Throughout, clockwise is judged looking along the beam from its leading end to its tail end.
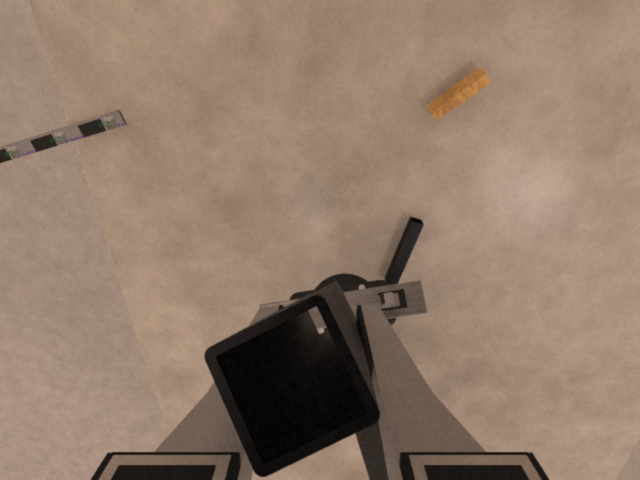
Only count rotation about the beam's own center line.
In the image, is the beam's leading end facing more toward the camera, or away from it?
Away
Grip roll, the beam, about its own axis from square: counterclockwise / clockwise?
Clockwise
